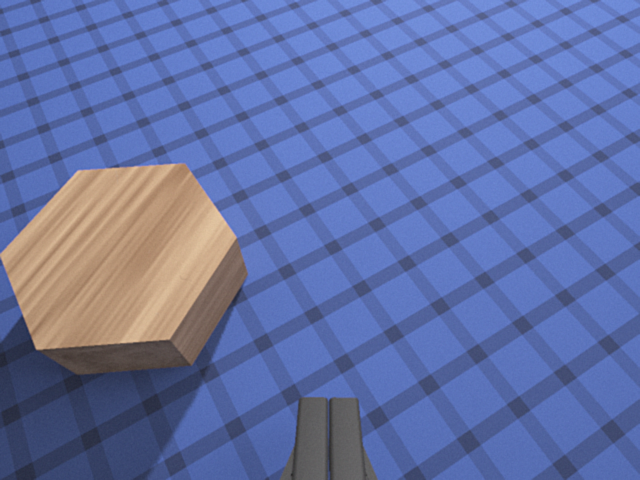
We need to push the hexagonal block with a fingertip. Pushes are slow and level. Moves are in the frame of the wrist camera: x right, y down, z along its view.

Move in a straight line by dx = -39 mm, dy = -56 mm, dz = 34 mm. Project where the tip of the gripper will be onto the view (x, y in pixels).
[220, 222]

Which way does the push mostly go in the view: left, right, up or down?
up

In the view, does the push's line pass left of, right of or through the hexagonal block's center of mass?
Right of it

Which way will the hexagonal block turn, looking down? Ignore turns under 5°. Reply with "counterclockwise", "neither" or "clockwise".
counterclockwise

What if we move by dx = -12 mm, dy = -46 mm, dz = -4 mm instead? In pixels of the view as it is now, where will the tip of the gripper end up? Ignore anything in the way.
[287, 252]
